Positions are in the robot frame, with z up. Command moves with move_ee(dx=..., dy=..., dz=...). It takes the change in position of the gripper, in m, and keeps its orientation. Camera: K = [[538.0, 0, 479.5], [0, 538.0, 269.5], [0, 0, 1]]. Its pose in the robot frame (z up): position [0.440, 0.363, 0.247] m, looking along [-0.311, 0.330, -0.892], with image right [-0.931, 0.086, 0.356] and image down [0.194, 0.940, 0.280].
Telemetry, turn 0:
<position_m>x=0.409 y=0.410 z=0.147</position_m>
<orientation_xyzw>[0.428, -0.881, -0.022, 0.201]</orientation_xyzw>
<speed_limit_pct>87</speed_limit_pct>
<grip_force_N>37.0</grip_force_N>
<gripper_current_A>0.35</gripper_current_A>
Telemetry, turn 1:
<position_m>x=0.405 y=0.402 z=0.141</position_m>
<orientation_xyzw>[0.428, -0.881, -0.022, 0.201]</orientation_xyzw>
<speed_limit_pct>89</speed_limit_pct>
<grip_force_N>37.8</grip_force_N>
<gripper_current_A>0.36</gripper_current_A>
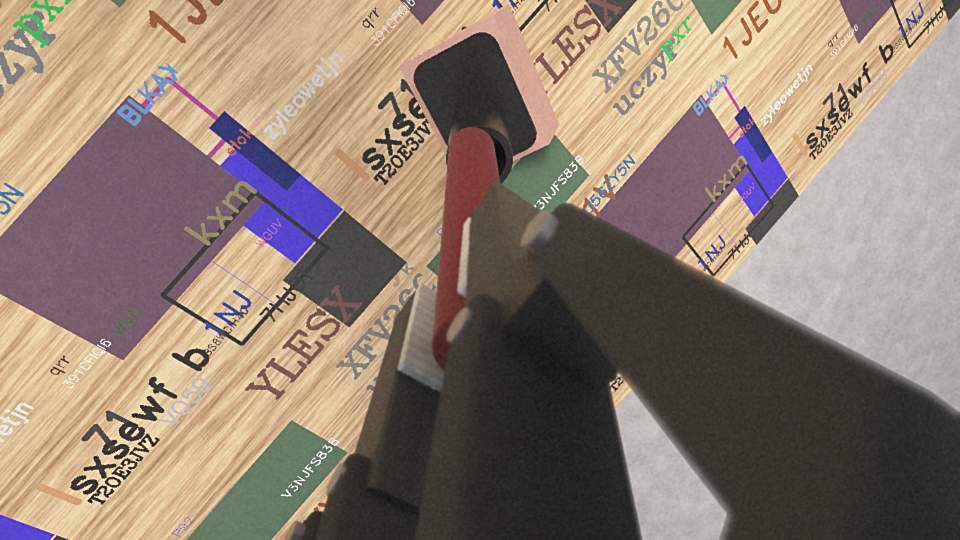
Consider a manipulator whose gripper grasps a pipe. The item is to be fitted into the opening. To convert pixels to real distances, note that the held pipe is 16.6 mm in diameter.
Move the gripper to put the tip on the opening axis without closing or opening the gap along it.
move_ee(dx=-0.003, dy=0.004, dz=0.000)
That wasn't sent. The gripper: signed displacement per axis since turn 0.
x=-0.004 y=-0.008 z=-0.006
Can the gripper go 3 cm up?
move_ee(dx=0.000, dy=0.000, dz=0.030)
